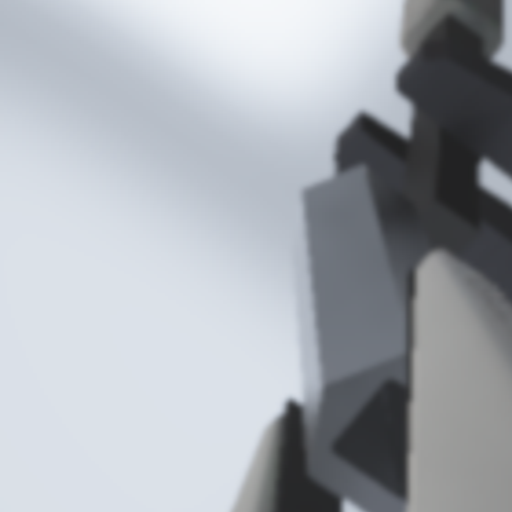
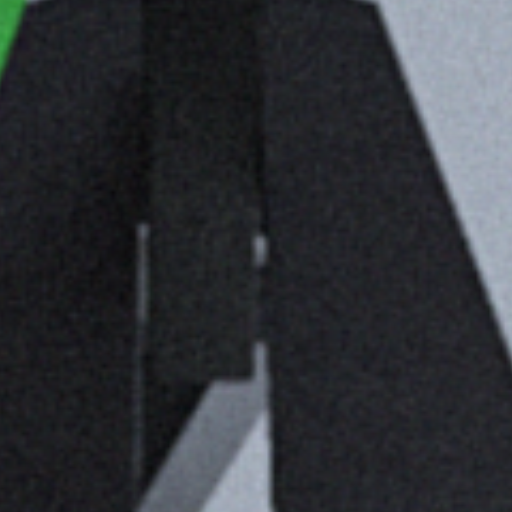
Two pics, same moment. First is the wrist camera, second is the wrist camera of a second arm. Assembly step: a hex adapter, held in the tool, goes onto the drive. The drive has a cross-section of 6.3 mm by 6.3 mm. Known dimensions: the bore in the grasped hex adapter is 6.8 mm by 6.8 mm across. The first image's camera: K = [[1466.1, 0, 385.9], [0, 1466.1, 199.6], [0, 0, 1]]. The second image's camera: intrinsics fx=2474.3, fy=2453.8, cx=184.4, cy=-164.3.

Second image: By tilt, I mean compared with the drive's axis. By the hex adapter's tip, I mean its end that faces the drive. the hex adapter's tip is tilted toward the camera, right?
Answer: yes
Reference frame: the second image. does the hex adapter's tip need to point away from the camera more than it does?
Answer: yes
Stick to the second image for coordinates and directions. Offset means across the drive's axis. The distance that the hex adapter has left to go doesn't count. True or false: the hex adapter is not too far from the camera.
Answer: False
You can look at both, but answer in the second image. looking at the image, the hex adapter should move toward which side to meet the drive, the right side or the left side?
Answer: the left side
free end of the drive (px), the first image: (439, 235)
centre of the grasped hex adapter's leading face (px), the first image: (353, 226)
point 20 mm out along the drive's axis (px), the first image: (431, 359)
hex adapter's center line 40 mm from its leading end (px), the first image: (386, 388)
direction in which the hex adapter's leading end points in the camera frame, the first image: [-0.08, -0.28, 0.96]
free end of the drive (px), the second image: (201, 341)
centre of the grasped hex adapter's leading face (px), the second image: (216, 294)
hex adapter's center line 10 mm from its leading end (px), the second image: (166, 383)
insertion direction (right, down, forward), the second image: [0.00, -0.81, -0.59]
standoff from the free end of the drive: 6 mm
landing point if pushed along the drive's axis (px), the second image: (217, 223)
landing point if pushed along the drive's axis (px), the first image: (358, 190)
